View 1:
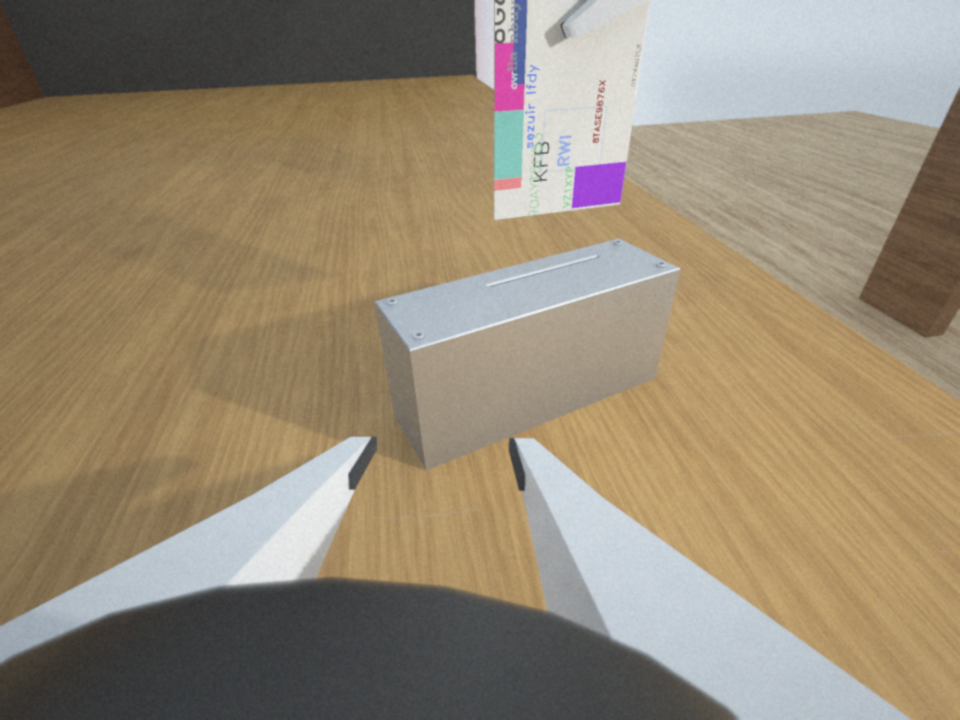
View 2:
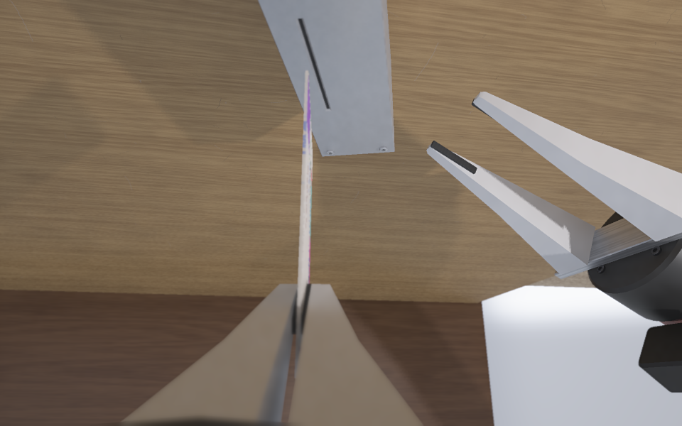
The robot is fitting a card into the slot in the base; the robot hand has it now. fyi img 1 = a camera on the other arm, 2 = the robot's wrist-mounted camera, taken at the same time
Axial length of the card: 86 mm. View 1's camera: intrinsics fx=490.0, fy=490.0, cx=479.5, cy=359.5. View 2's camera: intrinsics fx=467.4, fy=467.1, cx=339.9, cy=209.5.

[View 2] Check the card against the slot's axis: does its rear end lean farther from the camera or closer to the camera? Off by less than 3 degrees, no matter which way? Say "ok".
ok

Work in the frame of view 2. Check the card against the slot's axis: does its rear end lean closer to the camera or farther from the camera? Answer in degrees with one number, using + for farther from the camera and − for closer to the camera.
-1

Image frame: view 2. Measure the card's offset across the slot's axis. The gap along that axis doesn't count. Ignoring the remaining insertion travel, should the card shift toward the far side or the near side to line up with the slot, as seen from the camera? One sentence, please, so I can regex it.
It should shift toward the far side.

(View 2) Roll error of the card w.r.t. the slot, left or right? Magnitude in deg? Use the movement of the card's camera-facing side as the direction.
Right, 10 degrees

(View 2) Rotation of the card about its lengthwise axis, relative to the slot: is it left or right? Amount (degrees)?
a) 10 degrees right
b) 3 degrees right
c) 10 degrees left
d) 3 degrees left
a
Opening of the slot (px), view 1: (545,270)
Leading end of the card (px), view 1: (558,211)
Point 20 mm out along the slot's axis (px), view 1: (548,223)
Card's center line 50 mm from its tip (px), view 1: (570,64)
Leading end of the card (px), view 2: (309,119)
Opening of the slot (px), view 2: (315,71)
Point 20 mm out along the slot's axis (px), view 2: (314,117)
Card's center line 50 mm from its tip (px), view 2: (305,257)
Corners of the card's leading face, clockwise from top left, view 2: (305,73), (308,73), (312,153), (310,153)
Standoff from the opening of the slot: 0.0236 m
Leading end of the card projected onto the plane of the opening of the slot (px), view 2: (311,63)
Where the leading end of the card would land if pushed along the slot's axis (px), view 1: (555,266)
